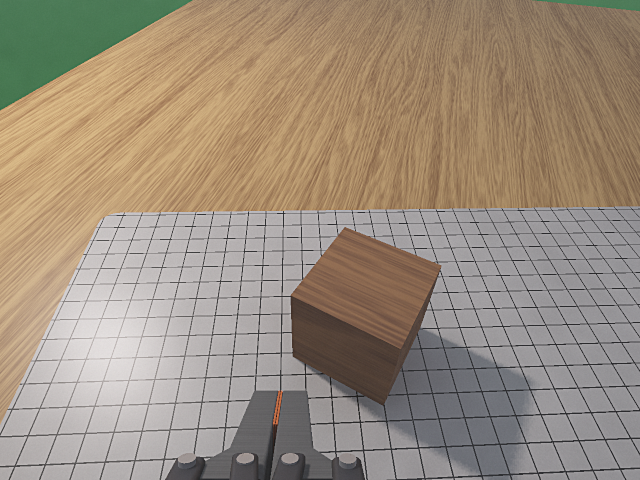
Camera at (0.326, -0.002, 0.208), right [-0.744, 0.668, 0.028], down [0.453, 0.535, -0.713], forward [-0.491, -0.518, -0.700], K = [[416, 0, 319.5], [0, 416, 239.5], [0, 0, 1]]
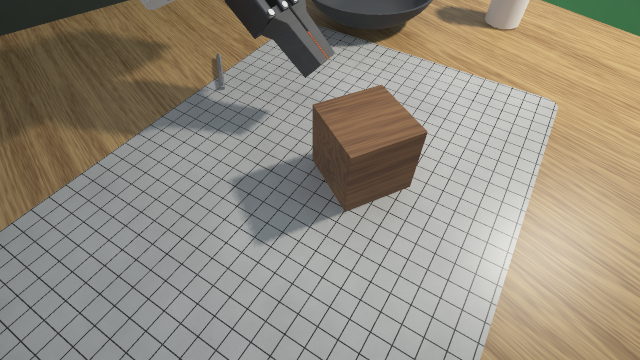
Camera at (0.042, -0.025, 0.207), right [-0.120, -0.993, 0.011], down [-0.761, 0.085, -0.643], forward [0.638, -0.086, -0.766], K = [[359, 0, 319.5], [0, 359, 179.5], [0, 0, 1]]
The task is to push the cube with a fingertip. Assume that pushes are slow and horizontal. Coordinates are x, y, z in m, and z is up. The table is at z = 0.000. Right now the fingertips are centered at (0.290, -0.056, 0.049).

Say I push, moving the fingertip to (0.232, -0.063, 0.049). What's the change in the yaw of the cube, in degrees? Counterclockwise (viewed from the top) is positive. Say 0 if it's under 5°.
21
